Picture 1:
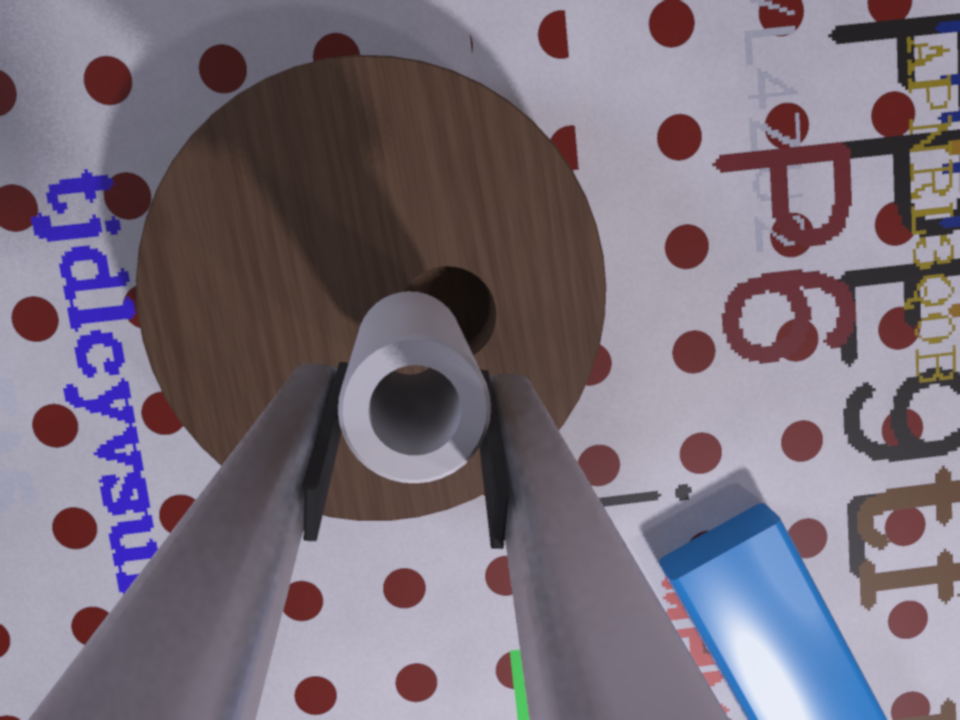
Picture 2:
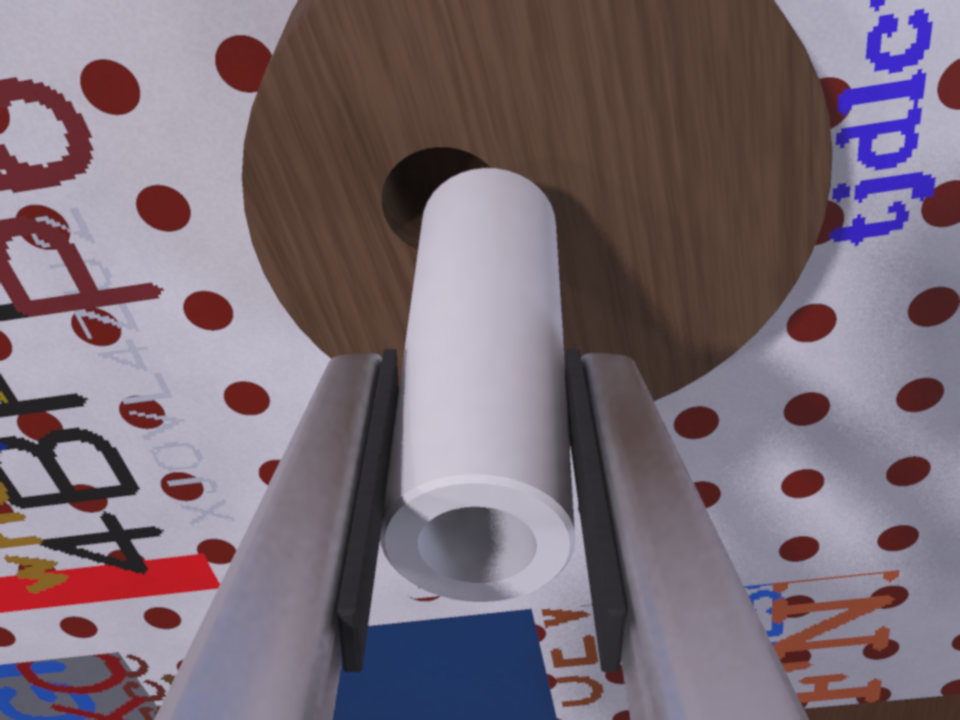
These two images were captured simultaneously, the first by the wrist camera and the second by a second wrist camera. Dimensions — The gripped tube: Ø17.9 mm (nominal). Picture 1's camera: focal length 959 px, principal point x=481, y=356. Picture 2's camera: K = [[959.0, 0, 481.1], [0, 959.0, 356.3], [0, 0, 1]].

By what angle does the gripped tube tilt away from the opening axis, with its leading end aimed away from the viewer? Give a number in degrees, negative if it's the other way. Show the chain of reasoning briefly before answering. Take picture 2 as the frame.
Leading end at x=488, y=227
50 mm back along its center line: x=478, y=512
If it were straight, that would be at x=491, y=508
The difference has a component of 4.5 px away from the viewer
At about 7.16 px/mm, that's 4.5 / 7.16 = 0.6 mm
Its back end leans asin(0.6 / 50) = 1° that way, so its leading end points toward the viewer
So: -1
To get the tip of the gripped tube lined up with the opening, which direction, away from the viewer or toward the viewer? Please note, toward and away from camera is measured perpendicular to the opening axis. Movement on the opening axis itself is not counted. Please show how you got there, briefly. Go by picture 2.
Leading end at x=488, y=227, opening at x=443, y=203
Gap along the axis ≈ 12.9 mm
Pushed straight in, it lands at x=488, y=180
Its miss has a component of 23.5 px toward the viewer
Scale that way ≈ 6.05 px/mm
Offset = 23.5 / 6.05 = 3.9 mm
So: Away
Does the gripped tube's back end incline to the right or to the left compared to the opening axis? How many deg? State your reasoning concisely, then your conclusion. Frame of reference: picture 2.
Leading end at x=488, y=227
50 mm back along its center line: x=478, y=512
If it were straight, that would be at x=491, y=508
The difference has a component of 13.2 px to the left
At about 10.61 px/mm, that's 13.2 / 10.61 = 1.2 mm
Its back end leans asin(1.2 / 50) = 1° that way, so its leading end points to the right
So: Left, 1 degree
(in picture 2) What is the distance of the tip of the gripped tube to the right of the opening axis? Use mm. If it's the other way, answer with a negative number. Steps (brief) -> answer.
Leading end at x=488, y=227, opening at x=443, y=203
Gap along the axis ≈ 12.9 mm
Pushed straight in, it lands at x=488, y=180
Its miss has a component of 44.6 px to the right
Scale that way ≈ 6.85 px/mm
Offset = 44.6 / 6.85 = 6.5 mm
So: 6.5
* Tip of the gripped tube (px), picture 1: x=409, y=343
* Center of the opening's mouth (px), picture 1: x=447, y=315
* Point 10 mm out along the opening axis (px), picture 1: x=449, y=322
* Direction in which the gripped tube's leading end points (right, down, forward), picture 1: [-0.09, -0.16, 0.98]
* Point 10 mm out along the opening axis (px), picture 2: x=440, y=239
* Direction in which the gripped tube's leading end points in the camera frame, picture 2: [0.03, -0.64, 0.77]
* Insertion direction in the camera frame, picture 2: [0.00, -0.63, 0.78]
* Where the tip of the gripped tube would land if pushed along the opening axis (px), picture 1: x=410, y=332
